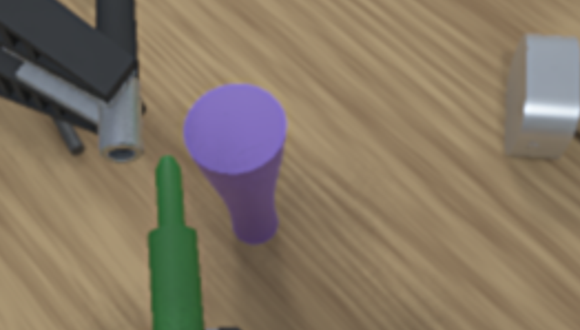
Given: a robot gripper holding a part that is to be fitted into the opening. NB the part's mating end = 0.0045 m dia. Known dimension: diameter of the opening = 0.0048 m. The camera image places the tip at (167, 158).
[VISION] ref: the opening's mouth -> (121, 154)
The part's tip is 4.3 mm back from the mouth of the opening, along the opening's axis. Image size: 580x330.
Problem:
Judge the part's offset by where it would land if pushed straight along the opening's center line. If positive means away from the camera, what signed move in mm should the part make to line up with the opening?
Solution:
+6 mm

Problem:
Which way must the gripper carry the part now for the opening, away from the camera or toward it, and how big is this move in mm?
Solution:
Away from the camera, 6 mm.

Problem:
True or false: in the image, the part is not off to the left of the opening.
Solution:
True

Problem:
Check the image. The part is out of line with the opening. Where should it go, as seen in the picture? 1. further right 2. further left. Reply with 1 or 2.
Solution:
2
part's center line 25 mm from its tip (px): (176, 303)
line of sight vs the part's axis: 64°
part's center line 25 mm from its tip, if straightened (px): (177, 302)
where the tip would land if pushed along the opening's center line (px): (165, 135)
